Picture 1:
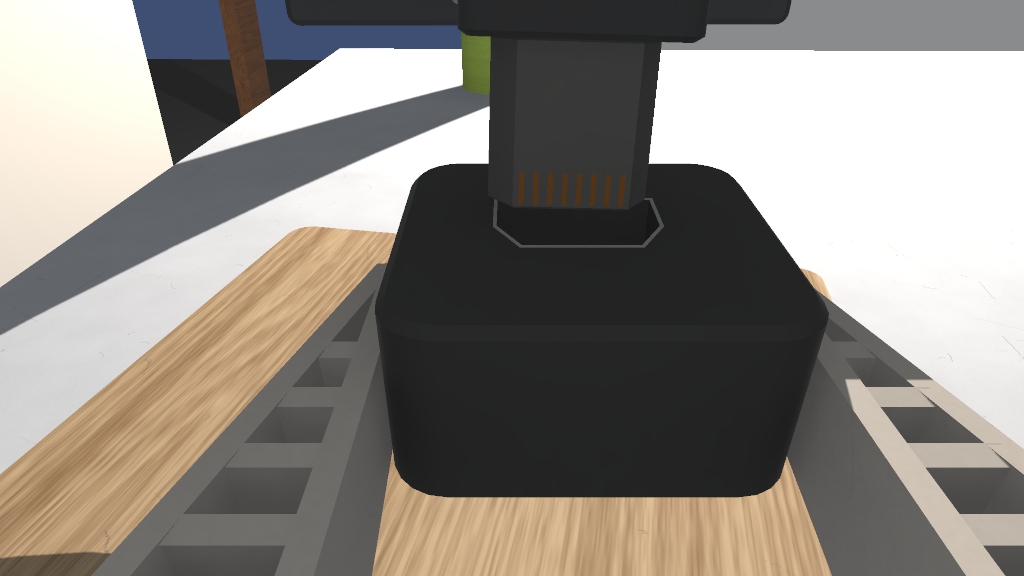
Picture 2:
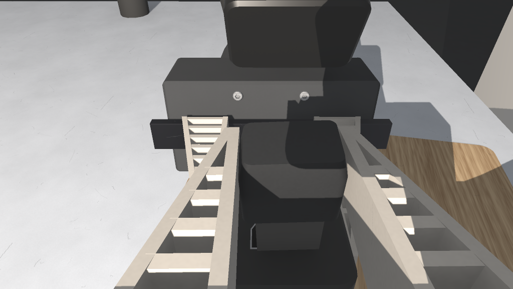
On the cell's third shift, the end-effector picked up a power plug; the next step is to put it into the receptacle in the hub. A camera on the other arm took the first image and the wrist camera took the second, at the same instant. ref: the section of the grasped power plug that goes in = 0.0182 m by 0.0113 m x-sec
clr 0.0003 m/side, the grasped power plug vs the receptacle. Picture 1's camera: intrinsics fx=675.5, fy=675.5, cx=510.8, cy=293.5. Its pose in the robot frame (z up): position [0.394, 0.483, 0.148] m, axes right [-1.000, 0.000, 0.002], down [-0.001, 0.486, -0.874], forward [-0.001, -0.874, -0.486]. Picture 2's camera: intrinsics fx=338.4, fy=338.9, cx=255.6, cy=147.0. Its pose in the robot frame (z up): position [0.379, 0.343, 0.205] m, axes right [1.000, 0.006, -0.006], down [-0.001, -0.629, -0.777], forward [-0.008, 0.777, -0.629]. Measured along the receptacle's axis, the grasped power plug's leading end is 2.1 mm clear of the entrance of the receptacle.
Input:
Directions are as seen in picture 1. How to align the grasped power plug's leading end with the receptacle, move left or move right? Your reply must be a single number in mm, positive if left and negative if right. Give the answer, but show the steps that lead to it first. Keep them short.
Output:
Tip at (565, 196), receptacle at (577, 221)
Gap along the axis ≈ 2.1 mm
Pushed straight in, it lands at (564, 213)
Its miss has a component of 13.0 px left
Scale that way ≈ 8.51 px/mm
Offset = 13.0 / 8.51 = 1.5 mm
=> -1.5
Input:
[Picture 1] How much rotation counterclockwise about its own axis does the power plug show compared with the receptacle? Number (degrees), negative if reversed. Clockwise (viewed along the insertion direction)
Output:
1
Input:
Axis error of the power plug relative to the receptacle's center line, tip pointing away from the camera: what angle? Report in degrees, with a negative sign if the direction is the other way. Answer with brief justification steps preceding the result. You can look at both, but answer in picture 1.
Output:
If it were straight, the power plug would be seen about 66° from end-on
It's seen about 76° from end-on
Its rear end leans 76 - 66 = 10° away from the camera, so its tip points toward the camera
=> -10
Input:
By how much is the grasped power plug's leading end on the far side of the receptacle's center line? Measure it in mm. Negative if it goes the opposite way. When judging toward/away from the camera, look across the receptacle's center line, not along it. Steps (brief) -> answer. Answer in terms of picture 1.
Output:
Picture 1: tip at (565, 196), receptacle at (577, 221)
Picture 2: tip at (286, 233), receptacle at (281, 232)
Let g be the gap along the axis, d the offset away from picture 1's camera, and s the offset to the right in picture 1
s ≈ -1.5 mm
In picture 1 it looks 2.8 mm out along the axis: 0.9 g + 0.44 d = 2.8
In picture 2 it looks -0.2 mm out along the axis: 0.65 g - 0.76 d = -0.2
Solving: g = 2.1 mm, d = 2.1 mm
=> 2.1
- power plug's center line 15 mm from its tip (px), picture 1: (574, 62)
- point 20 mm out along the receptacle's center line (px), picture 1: (587, 42)
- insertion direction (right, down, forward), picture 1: [0.00, 0.84, 0.54]
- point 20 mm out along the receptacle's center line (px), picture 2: (284, 185)
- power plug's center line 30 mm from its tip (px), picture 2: (290, 169)
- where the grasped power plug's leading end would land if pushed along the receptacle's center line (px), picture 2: (286, 237)
